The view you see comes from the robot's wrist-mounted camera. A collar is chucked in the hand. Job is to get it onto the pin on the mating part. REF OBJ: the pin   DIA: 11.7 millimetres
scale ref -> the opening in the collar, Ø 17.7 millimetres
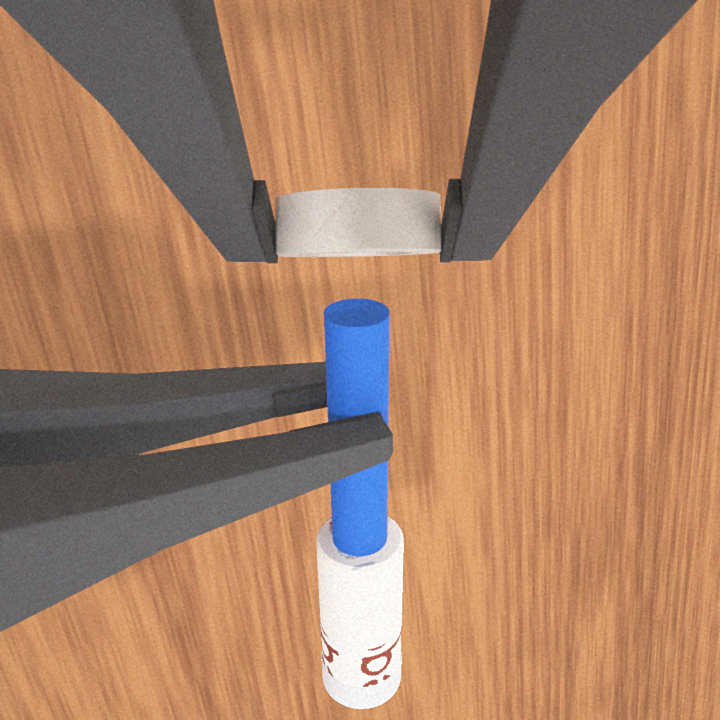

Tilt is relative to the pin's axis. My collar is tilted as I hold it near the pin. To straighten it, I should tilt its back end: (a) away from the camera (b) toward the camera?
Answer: b
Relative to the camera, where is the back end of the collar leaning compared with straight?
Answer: Away from the camera
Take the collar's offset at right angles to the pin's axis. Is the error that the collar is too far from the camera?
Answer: No
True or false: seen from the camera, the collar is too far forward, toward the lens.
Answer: True
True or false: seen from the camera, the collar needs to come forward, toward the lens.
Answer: False
